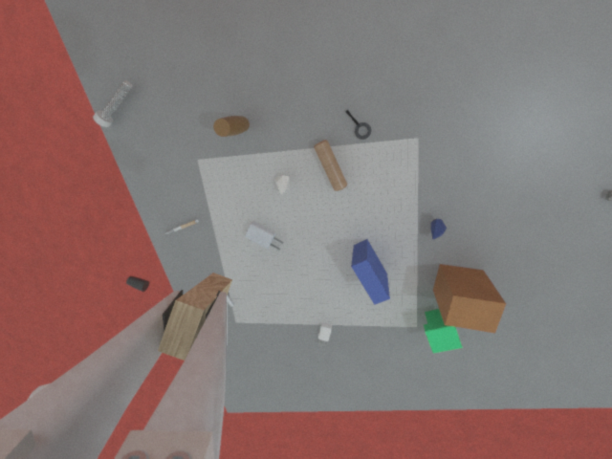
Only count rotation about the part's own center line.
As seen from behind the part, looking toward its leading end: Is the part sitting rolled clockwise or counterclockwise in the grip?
clockwise
